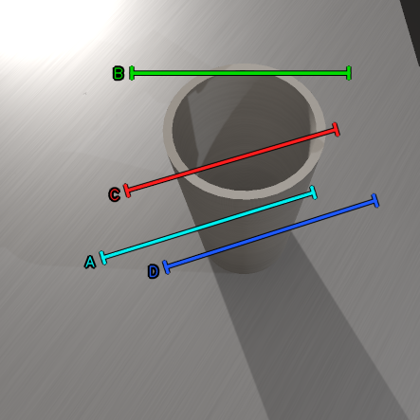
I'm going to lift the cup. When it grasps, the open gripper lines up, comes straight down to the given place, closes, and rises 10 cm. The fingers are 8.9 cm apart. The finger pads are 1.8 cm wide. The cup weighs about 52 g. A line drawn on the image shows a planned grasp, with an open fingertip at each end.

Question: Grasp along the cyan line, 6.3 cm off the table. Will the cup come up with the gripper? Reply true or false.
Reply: false
